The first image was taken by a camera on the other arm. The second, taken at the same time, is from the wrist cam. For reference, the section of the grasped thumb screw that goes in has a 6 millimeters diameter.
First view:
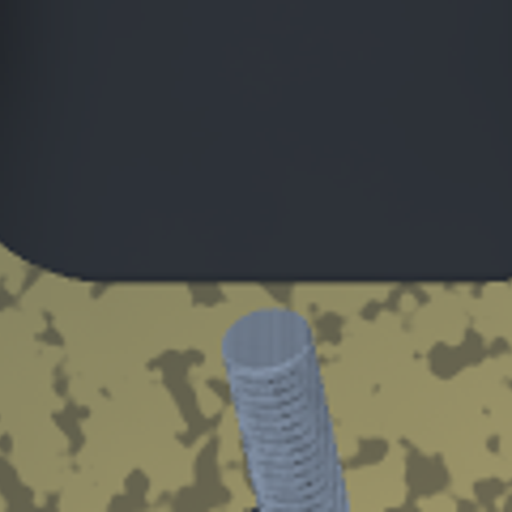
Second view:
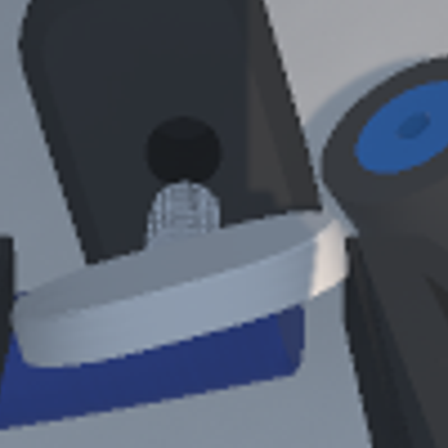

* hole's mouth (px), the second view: [183, 152]
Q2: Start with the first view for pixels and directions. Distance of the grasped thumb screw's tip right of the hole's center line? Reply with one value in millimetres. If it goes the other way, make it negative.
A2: -2
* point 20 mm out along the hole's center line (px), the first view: [296, 442]
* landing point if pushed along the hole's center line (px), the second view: [184, 172]
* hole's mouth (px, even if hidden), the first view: [294, 180]
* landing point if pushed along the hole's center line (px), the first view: [264, 184]
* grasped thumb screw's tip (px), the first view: [266, 338]
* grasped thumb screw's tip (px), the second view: [185, 214]
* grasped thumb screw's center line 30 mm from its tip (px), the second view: [179, 287]
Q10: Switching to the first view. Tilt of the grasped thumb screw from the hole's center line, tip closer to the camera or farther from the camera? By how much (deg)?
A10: closer, 2°
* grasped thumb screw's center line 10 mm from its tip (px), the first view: [293, 461]
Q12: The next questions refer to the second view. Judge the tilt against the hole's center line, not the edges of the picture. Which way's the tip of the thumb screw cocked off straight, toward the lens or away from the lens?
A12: Away
